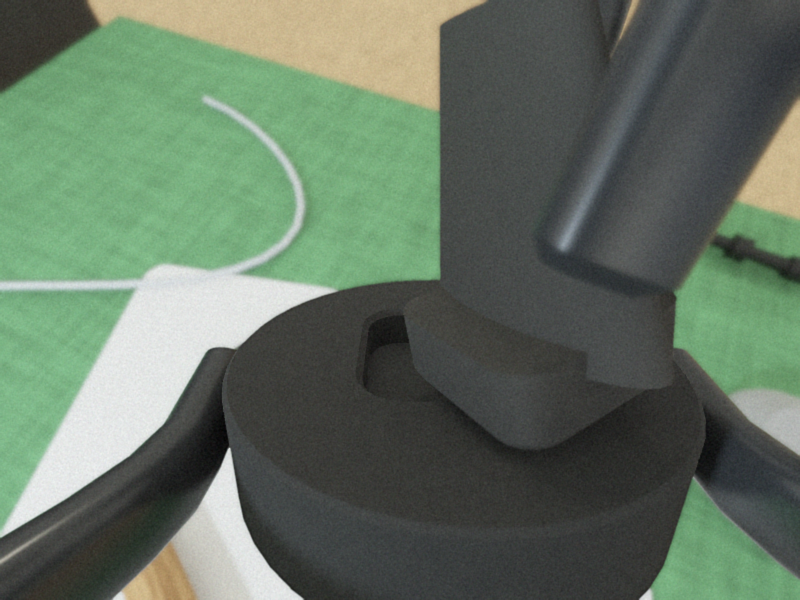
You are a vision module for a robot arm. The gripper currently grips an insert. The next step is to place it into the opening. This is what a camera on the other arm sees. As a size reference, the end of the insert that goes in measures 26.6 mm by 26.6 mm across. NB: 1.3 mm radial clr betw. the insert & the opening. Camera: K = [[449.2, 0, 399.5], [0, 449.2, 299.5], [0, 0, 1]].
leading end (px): (532, 366)
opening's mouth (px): (454, 345)
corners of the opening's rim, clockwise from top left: (370, 310), (520, 310), (577, 397), (359, 396)
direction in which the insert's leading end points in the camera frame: [0.19, 0.90, 0.39]
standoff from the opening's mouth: 3 mm
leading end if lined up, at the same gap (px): (455, 329)
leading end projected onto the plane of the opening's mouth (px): (529, 385)
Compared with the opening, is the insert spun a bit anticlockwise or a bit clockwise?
anticlockwise
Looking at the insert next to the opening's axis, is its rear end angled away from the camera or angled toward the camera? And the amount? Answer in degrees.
toward, 4.3°
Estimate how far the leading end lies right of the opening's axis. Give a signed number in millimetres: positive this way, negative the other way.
12
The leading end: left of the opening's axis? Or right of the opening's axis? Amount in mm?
right, 12 mm
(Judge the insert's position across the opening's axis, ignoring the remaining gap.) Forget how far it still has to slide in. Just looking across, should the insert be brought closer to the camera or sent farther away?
farther away
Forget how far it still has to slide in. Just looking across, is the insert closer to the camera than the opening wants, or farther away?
closer
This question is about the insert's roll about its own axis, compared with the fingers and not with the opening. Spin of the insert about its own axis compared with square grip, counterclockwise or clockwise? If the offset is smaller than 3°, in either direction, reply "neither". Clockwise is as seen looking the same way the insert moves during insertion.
counterclockwise
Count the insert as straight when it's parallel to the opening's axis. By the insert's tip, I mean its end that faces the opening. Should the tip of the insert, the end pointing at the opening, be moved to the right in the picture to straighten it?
No
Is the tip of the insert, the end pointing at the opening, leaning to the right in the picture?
Yes
